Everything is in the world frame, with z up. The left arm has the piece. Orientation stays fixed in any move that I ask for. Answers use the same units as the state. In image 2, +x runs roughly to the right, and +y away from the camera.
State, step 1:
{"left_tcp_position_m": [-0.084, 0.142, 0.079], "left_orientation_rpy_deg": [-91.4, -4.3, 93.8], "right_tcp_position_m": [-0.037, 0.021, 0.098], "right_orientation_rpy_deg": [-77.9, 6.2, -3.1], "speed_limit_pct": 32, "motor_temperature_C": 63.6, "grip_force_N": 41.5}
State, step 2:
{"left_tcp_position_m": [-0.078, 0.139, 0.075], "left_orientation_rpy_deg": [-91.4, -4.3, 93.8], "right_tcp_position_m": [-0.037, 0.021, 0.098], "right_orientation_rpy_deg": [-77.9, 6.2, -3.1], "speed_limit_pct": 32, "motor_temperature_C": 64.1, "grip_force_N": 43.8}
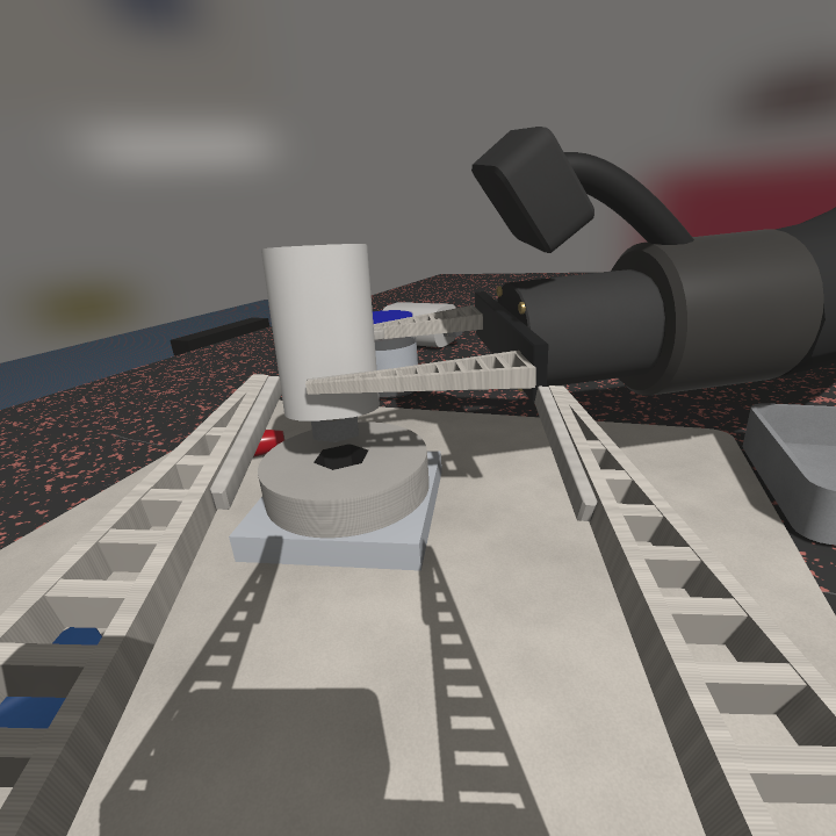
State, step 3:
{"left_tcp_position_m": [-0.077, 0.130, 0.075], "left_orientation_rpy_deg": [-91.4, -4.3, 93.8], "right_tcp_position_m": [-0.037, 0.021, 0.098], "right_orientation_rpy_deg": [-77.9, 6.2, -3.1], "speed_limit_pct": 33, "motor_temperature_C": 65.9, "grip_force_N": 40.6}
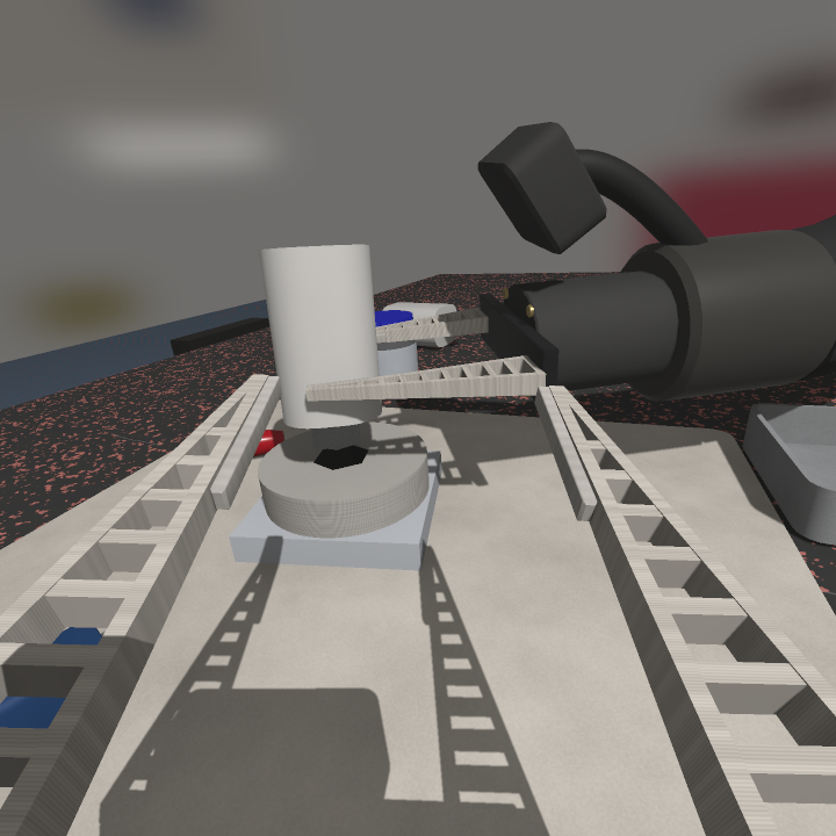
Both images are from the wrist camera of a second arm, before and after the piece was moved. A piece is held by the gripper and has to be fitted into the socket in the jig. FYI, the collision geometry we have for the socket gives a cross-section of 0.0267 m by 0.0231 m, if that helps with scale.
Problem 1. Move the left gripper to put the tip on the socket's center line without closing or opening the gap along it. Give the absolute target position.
[-0.076, 0.128, 0.075]
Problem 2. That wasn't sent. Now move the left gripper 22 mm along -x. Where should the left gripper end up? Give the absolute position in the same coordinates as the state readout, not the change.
[-0.099, 0.130, 0.075]
